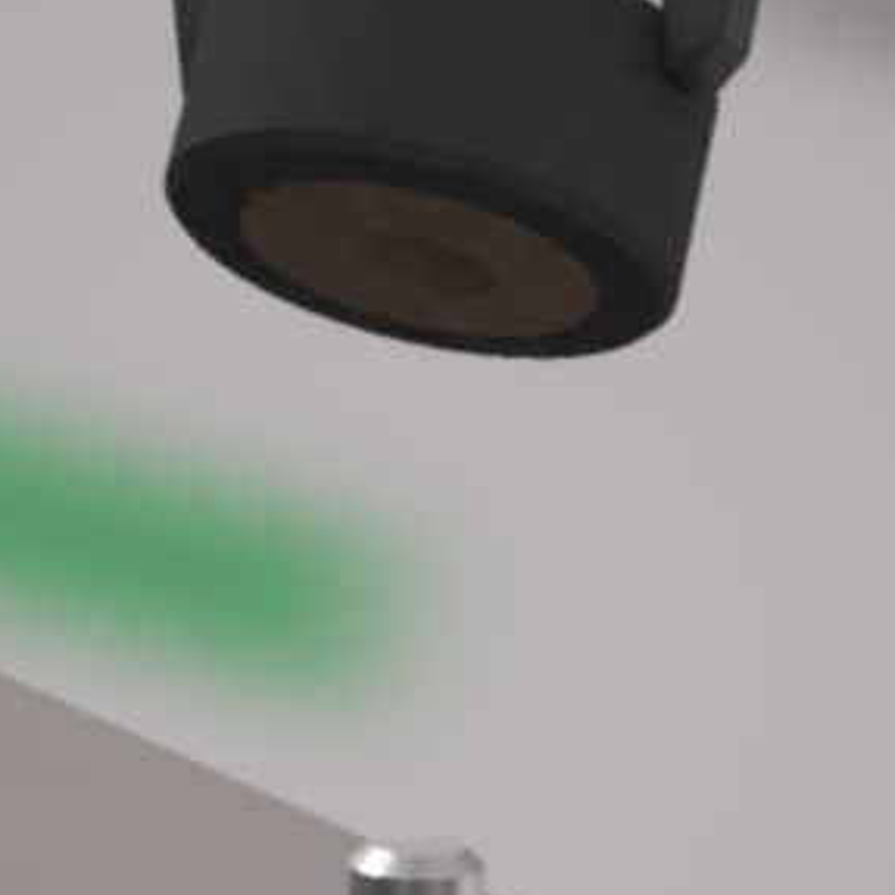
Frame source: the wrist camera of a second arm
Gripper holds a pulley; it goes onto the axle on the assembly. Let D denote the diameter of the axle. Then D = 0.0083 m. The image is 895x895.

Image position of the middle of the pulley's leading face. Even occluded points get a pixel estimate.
(417, 267)
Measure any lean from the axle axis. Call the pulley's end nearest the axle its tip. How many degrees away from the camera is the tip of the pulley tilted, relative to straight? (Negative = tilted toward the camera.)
-15°
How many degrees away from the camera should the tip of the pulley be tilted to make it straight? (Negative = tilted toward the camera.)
15°
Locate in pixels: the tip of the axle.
(417, 843)
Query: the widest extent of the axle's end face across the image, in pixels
99 px
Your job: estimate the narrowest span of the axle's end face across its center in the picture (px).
23 px
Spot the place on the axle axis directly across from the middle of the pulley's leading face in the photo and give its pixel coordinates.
(433, 261)
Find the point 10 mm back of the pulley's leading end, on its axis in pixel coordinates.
(453, 112)
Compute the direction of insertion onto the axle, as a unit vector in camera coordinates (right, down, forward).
[-0.03, 0.99, 0.13]
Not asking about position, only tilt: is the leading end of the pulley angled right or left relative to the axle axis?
left
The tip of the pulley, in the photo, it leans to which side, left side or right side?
left
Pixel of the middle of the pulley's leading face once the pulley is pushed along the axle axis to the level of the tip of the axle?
(403, 829)
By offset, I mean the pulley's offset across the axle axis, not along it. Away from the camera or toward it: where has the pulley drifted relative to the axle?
Away from it
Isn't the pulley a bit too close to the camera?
No
